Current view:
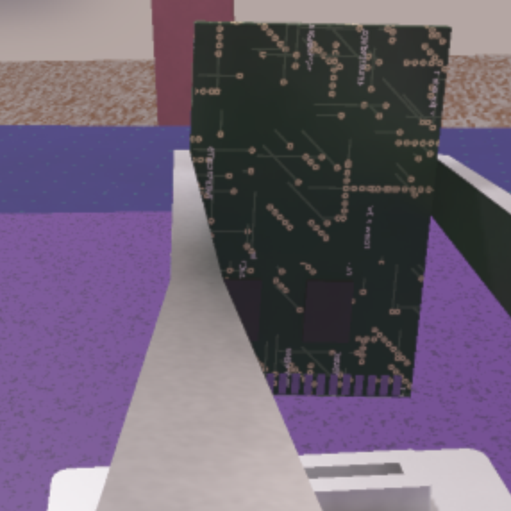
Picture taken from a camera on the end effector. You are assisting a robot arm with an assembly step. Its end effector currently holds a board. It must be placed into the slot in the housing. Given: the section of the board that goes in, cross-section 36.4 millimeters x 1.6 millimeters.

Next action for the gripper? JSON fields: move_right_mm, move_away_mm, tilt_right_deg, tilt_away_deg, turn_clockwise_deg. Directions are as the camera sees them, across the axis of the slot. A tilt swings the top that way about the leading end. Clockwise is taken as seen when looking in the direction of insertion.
{"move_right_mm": -1.8, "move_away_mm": 0.2, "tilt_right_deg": -5, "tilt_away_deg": -1, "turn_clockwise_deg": 0}
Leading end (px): (294, 393)
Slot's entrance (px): (285, 474)
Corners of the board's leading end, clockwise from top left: (180, 389), (407, 393), (410, 398), (180, 394)
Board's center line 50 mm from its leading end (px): (317, 85)
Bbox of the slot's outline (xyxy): [168, 462, 404, 485]
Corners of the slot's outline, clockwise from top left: (168, 474), (399, 462), (404, 473), (169, 485)
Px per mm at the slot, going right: 6.2
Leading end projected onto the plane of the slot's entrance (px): (296, 475)
